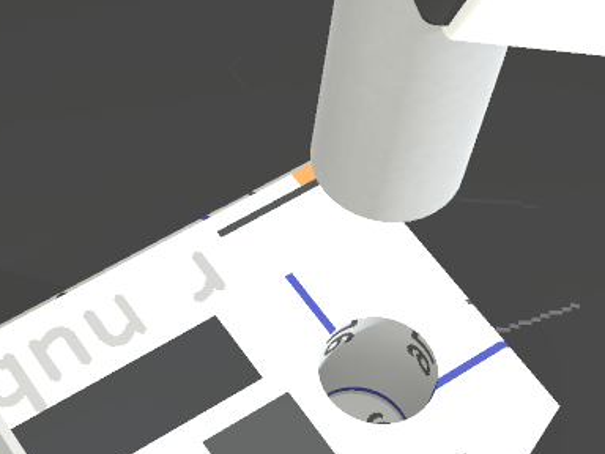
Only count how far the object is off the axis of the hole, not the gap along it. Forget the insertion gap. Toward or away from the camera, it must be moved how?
Away from the camera

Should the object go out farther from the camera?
Yes

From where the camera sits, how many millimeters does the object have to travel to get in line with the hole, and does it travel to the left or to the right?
4.5 mm, to the right
